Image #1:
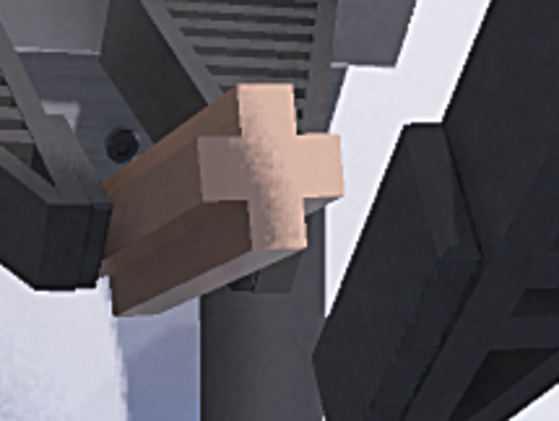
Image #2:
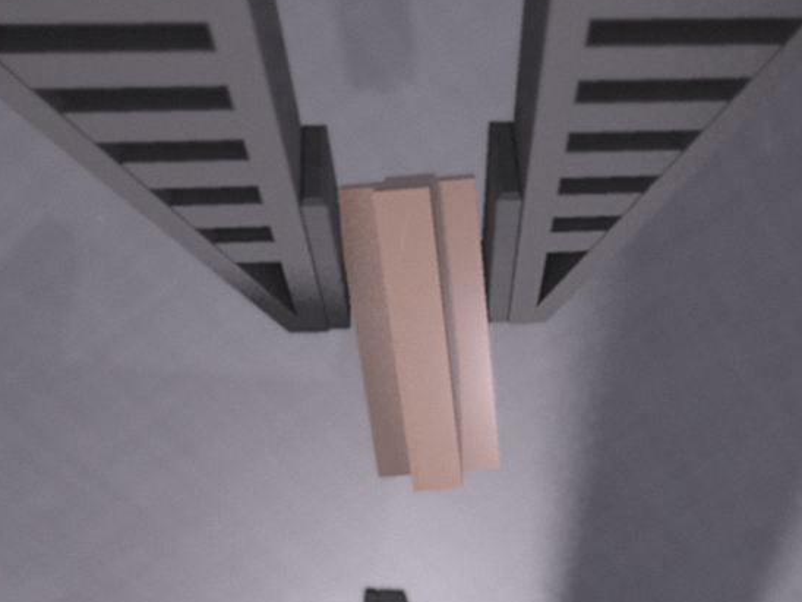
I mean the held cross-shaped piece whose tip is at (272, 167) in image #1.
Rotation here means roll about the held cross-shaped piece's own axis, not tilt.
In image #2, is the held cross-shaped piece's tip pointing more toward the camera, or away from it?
Away

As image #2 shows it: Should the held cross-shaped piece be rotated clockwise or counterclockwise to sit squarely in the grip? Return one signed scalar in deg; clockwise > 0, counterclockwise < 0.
-4

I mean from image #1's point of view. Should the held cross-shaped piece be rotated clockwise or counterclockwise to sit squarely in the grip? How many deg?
4° clockwise

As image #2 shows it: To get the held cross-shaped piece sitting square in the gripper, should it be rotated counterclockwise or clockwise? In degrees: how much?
4° counterclockwise
